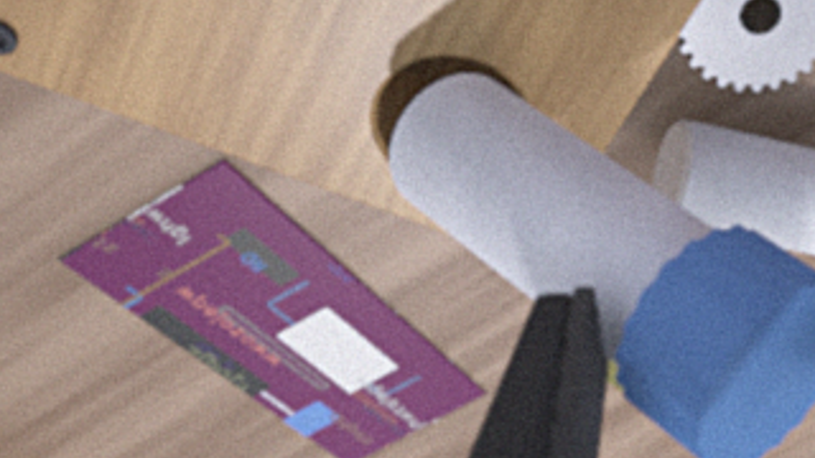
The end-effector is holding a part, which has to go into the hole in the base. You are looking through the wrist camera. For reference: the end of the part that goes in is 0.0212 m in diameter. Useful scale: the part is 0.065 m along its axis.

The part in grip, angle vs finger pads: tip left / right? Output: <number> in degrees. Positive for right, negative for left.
-47

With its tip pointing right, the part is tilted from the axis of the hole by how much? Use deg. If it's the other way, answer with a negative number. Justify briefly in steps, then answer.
Tip at [450, 140]
50 mm back along its center line: [690, 315]
If it were straight, that would be at [456, 386]
The difference has a component of 239.0 px right
At about 8.48 px/mm, that's 239.0 / 8.48 = 28.2 mm
Its rear end leans asin(28.2 / 50) = 34° that way, so its tip points left
So: -34

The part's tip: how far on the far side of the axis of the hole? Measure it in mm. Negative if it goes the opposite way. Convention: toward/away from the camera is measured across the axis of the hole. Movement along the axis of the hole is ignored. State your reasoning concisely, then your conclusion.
Tip at [450, 140], hole at [453, 125]
Gap along the axis ≈ 5.6 mm
Pushed straight in, it lands at [450, 119]
Its miss has a component of 5.5 px closer to the camera
Scale that way ≈ 5.83 px/mm
Offset = 5.5 / 5.83 = 0.9 mm
So: -0.9

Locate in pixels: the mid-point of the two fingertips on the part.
[718, 326]

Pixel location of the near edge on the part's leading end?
[447, 80]

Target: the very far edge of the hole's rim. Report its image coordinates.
[454, 185]

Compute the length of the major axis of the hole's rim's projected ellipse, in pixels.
153 px

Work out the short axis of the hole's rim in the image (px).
125 px

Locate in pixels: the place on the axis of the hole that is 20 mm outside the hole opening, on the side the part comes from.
[455, 205]

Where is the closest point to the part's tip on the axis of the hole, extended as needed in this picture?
[453, 146]

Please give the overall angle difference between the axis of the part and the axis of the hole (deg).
34 degrees

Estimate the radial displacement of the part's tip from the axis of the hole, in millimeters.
1.0 mm
